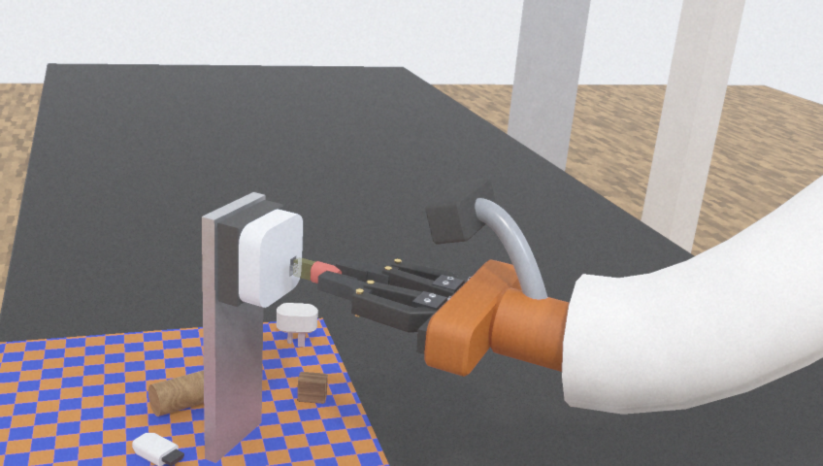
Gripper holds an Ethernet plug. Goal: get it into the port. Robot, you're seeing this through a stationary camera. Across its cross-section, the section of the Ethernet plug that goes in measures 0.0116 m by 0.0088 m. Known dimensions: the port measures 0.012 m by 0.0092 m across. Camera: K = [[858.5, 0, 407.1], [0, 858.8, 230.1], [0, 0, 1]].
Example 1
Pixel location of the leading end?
(295, 266)
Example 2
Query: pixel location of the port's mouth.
(292, 266)
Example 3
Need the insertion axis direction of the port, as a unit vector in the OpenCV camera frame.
[-0.91, -0.22, 0.36]
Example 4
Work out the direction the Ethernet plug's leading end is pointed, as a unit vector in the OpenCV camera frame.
[-0.91, -0.22, 0.36]
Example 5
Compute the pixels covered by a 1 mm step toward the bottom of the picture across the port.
1.4
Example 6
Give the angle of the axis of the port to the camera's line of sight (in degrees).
62.0
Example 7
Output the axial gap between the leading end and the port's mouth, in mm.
9.3
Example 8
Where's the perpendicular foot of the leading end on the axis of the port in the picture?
(304, 269)
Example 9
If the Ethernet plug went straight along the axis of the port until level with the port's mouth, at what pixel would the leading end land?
(284, 263)
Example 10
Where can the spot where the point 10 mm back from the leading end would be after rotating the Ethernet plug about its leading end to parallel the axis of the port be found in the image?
(308, 269)
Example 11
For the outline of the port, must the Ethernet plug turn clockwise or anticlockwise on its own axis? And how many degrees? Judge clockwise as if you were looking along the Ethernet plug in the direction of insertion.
Hard to tell from this view: somewhere between 8.0 degrees clockwise and 20.0 degrees anticlockwise. I'd look again from closer, or from another side.
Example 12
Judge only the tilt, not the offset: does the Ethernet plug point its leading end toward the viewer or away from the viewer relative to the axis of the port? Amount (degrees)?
0.1 degrees away
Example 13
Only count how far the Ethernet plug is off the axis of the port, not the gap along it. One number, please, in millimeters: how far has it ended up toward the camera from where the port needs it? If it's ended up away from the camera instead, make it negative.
+13.6 mm
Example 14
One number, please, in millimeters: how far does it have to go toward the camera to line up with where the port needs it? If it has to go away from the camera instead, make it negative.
-13.6 mm
